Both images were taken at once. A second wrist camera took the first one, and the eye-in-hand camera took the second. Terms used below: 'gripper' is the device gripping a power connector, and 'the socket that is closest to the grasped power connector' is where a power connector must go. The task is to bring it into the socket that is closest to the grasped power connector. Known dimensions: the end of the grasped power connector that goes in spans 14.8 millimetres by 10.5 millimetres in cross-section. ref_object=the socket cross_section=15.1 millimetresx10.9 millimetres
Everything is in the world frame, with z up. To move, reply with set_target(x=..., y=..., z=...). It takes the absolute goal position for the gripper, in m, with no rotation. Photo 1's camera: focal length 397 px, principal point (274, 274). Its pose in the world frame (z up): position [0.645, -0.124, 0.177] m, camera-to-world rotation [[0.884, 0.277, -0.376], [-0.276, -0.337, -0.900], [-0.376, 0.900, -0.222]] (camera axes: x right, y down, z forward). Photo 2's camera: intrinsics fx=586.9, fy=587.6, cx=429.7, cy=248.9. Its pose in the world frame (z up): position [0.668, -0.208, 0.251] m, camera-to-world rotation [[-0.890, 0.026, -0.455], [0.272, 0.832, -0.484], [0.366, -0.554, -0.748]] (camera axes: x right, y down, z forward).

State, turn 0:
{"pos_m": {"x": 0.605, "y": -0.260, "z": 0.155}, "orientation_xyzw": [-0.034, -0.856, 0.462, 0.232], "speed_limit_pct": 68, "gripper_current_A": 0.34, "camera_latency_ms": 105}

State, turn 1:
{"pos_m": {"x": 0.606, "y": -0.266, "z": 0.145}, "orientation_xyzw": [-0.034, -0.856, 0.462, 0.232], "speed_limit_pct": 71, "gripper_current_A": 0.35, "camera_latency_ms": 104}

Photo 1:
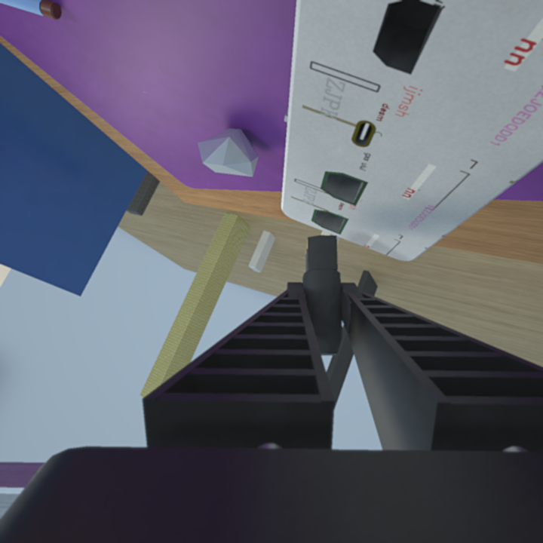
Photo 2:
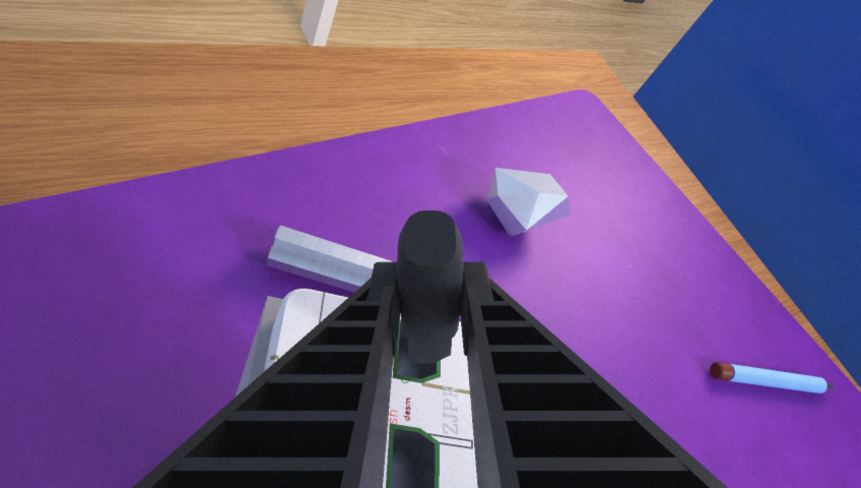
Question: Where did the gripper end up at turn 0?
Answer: {"x": 0.605, "y": -0.260, "z": 0.155}
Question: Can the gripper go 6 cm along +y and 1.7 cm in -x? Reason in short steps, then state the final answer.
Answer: Now at {"x": 0.606, "y": -0.266, "z": 0.145}
Move by {"x": -0.017, "y": 0.060, "z": 0.000}
x: 0.606 - 0.017 = 0.589
y: -0.266 + 0.060 = -0.206
z: 0.145 + 0.000 = 0.145
Final answer: set_target(x=0.589, y=-0.206, z=0.145)
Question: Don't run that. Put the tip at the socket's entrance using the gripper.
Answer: set_target(x=0.606, y=-0.266, z=0.136)
